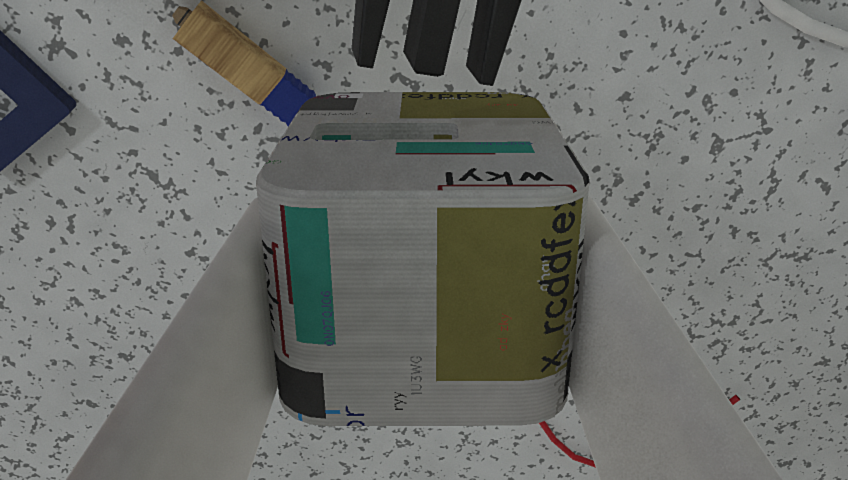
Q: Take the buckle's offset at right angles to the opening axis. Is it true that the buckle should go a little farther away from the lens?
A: Yes
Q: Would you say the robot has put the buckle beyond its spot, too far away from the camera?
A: No
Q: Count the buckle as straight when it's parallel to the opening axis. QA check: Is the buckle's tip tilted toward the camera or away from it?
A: The tip is tilted 5° away from the camera.
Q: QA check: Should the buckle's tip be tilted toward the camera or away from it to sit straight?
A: The tip should be tilted 5° toward the camera.
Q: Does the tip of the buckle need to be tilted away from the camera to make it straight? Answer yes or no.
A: no
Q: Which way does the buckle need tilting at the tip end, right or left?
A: Right
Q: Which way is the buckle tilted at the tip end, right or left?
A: Left
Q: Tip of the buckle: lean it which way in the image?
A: Right
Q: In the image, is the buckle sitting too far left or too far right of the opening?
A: Right
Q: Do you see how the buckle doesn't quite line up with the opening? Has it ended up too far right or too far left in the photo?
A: It's ended up too far right.
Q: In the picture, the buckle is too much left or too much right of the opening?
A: Too much right
